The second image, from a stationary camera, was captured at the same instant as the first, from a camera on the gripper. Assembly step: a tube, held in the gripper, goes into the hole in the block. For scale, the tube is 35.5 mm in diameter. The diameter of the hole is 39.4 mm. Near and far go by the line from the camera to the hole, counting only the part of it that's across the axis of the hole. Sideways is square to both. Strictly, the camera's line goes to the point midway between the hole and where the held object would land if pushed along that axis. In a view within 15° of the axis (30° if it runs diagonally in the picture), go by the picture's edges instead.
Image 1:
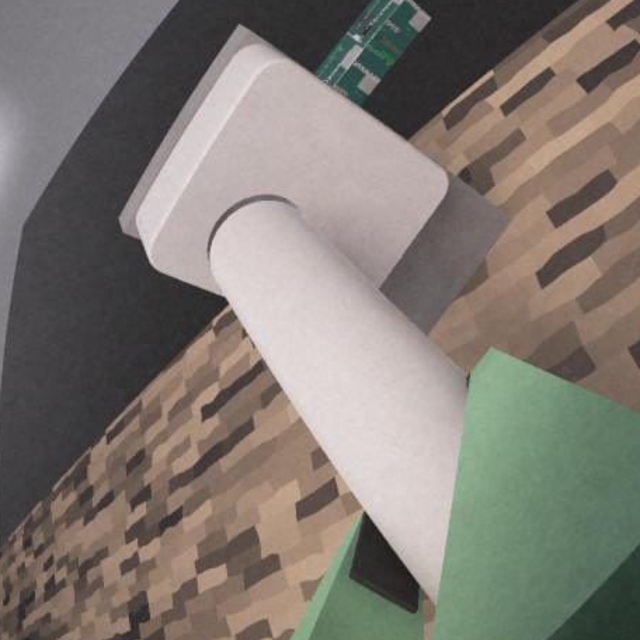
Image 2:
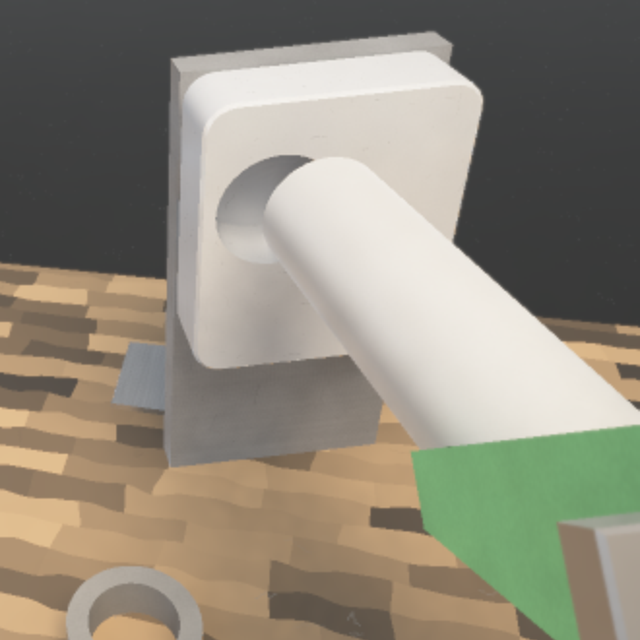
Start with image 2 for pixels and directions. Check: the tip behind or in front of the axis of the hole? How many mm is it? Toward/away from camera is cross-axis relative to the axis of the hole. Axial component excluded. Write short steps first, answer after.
Image 2: tip at (322, 213), hole at (277, 211)
Image 1: tip at (261, 251), hole at (258, 243)
Let g be the gap along the axis, d the offset away from image 2's camera, and s the offset to the right in image 2
s ≈ 10.3 mm
In image 2 it looks 7.5 mm out along the axis: 0.58 g + 0.81 d - 0.02 s = 7.5
In image 1 it looks -0.7 mm across the axis (right is positive): 0.86 d + 0.51 s = -0.7
Solving: g = 23.0 mm, d = -6.9 mm
Final answer: In front, 6.9 mm
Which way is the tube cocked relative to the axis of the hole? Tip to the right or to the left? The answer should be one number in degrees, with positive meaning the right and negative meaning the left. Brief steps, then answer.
Tip at (322, 213)
50 mm back along its center line: (408, 308)
If it were straight, that would be at (397, 315)
The difference has a component of 13.1 px to the right
At about 4.36 px/mm, that's 13.1 / 4.36 = 3.0 mm
Its rear end leans asin(3.0 / 50) = 3° that way, so its tip points to the left
Final answer: -3
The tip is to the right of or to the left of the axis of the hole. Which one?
Right
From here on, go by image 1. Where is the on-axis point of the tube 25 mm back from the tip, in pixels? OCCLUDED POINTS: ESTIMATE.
(289, 286)
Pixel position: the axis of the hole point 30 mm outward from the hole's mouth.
(288, 285)
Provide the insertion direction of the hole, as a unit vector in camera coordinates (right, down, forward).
[-0.55, -0.52, 0.65]
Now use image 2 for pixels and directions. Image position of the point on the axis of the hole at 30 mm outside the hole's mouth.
(310, 262)
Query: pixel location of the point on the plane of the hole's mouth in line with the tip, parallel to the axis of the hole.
(295, 177)
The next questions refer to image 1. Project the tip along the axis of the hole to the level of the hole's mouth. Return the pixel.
(240, 221)
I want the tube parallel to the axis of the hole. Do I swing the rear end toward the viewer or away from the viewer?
Away
